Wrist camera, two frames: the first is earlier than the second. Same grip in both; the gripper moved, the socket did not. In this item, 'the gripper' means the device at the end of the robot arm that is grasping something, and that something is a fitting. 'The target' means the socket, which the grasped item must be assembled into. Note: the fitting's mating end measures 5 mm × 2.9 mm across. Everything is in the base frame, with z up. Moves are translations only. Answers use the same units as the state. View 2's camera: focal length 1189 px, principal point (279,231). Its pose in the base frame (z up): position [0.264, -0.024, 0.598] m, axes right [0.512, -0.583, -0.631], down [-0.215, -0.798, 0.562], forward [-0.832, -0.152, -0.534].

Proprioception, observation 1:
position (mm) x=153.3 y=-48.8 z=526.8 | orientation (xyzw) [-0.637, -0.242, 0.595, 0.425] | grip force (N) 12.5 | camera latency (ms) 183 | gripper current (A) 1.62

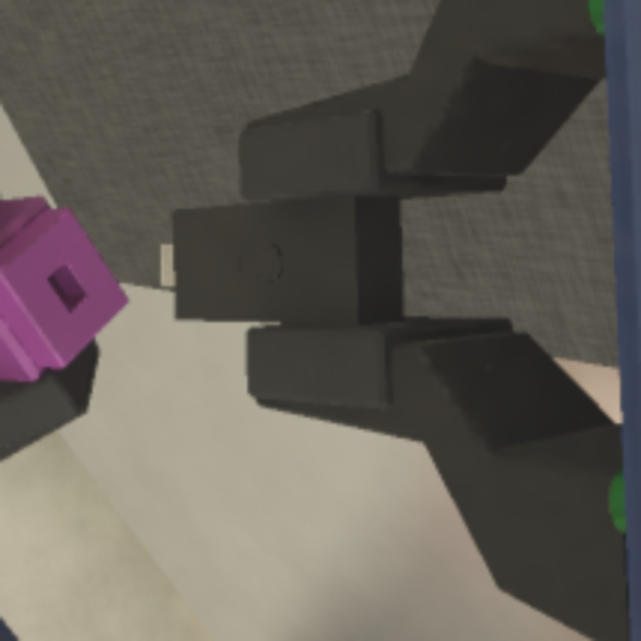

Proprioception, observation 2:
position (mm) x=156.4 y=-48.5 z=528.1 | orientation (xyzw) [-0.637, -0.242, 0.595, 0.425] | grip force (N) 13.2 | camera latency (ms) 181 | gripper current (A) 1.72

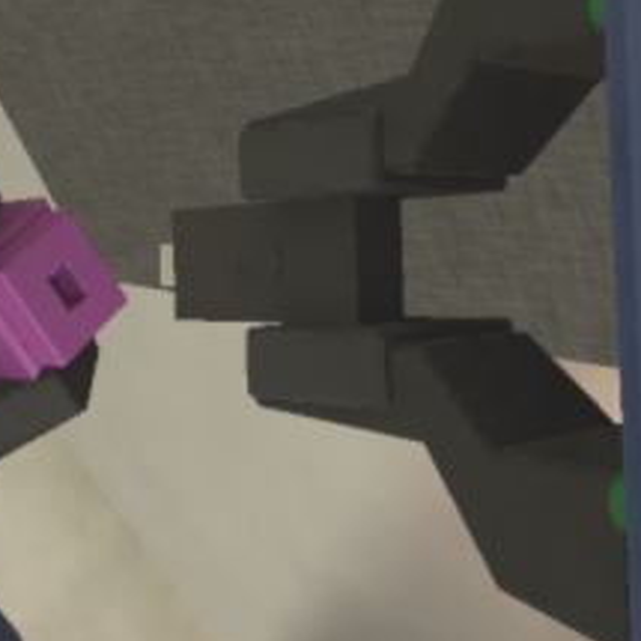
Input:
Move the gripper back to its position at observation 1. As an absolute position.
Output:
x=153.3 y=-48.8 z=526.8
